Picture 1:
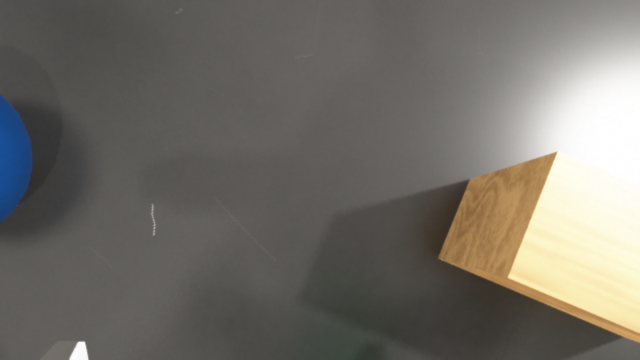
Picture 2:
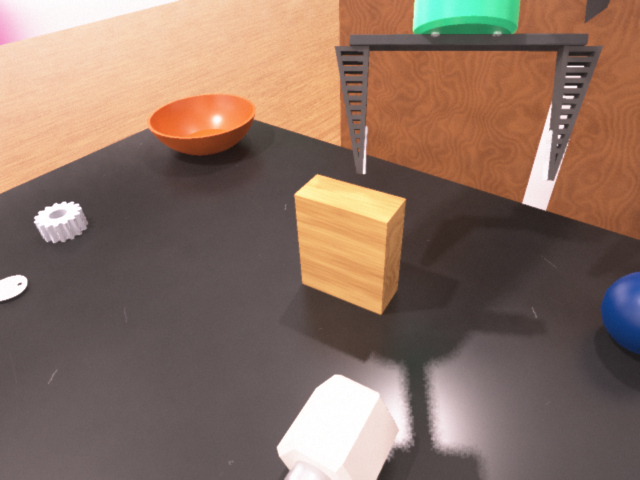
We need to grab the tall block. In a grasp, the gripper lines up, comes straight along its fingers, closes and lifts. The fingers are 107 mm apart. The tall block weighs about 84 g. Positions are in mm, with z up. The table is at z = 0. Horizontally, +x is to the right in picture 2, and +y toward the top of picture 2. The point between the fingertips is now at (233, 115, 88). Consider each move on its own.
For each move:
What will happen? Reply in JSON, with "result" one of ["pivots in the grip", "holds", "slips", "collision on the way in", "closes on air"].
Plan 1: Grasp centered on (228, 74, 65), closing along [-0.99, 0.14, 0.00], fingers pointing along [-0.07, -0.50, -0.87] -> {"result": "collision on the way in"}
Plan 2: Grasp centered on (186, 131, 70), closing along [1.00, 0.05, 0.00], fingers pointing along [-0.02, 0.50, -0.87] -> {"result": "slips"}
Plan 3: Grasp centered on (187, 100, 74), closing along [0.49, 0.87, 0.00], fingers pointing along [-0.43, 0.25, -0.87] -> {"result": "holds"}
